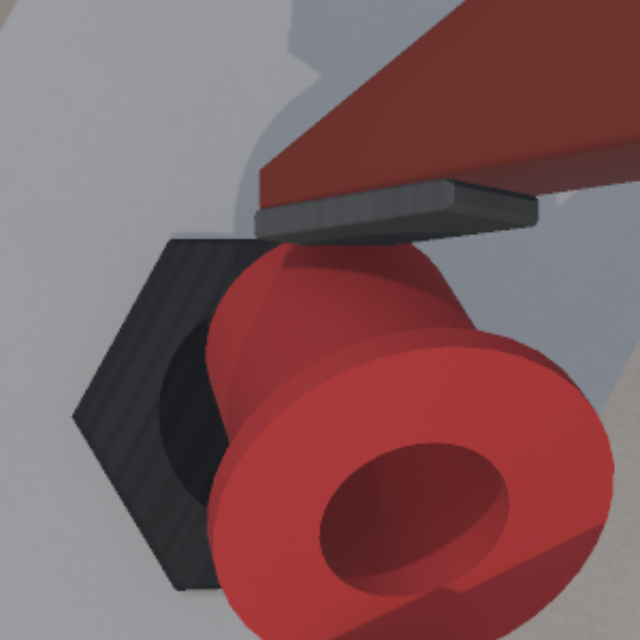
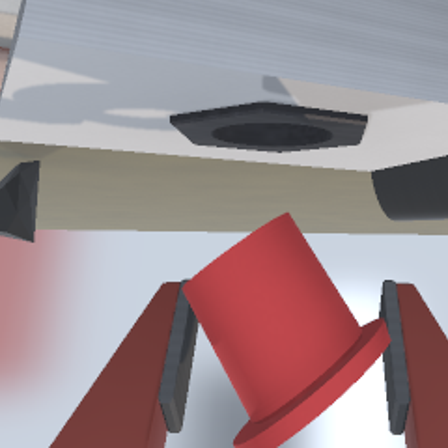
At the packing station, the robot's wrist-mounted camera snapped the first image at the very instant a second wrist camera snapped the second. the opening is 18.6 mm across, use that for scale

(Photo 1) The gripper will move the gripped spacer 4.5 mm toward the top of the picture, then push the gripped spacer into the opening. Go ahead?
Not yet. That move goes the wrong way. Tilt the gripped spacer's back end 35 degrees toward the top of the picture, pivoting on its leading end. Shift the gripped spacer 4.5 mm toward the bottom of the picture. Then guide it straight in.
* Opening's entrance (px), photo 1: [274, 413]
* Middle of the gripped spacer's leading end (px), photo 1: [330, 342]
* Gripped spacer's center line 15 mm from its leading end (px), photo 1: [390, 470]
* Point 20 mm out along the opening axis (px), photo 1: [349, 406]
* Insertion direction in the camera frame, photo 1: [-0.15, 0.00, 0.99]
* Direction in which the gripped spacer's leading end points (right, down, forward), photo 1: [-0.12, -0.57, 0.81]
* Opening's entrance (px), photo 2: [272, 135]
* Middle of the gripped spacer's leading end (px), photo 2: [237, 249]
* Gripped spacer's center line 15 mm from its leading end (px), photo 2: [297, 353]
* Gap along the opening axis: 15.8 mm
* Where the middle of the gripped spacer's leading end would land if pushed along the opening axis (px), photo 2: [242, 135]
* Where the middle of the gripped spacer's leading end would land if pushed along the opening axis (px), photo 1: [274, 356]
